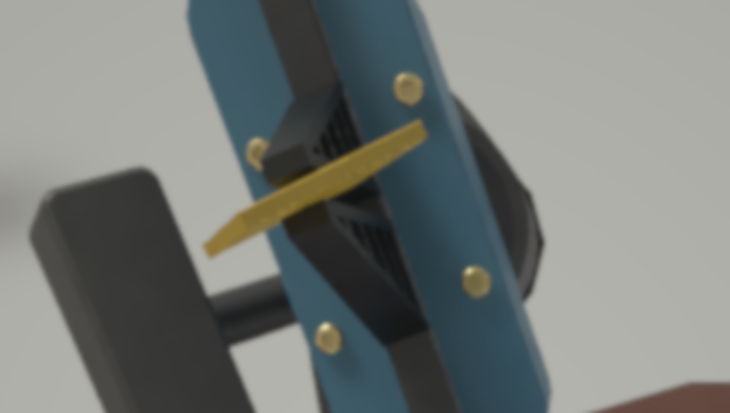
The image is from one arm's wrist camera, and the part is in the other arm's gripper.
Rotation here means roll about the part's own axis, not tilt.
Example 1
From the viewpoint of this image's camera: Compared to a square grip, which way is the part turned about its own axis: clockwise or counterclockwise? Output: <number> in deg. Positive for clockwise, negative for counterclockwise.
-8
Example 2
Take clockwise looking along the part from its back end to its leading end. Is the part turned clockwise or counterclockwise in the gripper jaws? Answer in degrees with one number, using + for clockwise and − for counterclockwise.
8
